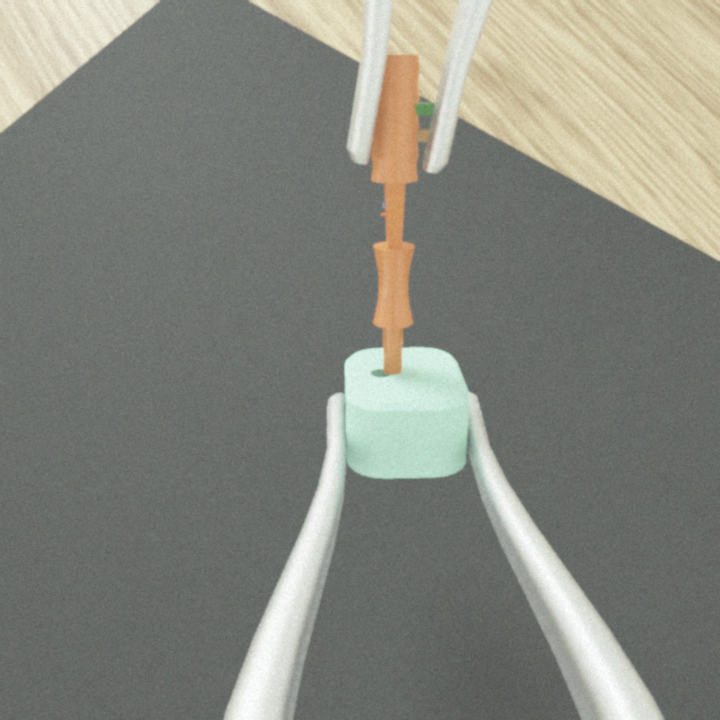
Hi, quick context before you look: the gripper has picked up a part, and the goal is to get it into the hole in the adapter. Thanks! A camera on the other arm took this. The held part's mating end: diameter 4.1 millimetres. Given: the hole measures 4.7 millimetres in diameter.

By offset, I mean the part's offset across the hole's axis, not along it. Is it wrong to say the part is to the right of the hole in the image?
No
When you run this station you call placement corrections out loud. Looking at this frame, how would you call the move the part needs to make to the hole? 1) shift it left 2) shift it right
1
